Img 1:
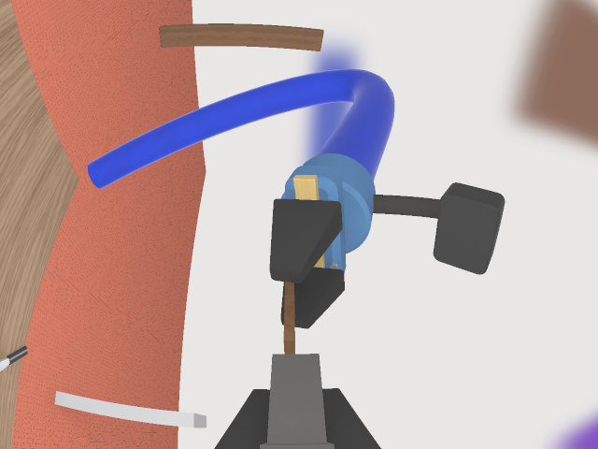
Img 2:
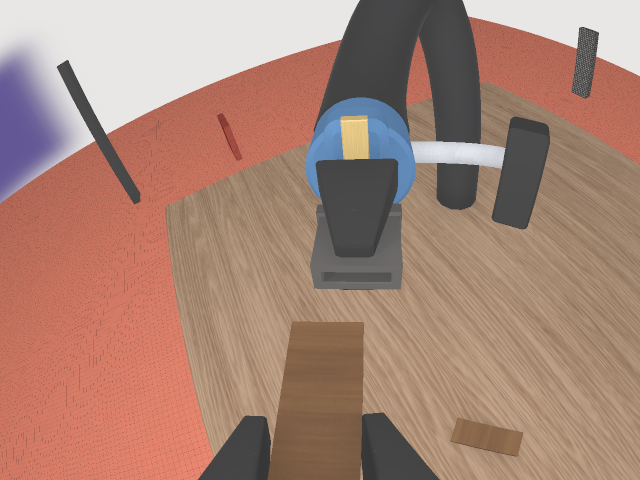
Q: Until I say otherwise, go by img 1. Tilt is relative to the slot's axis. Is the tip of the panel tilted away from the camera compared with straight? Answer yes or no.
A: yes
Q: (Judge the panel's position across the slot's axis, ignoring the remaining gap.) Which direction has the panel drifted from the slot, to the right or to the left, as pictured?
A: It has drifted to the left.
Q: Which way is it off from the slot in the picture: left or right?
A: Left
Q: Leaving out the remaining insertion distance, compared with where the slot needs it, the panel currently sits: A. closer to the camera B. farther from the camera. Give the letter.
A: B
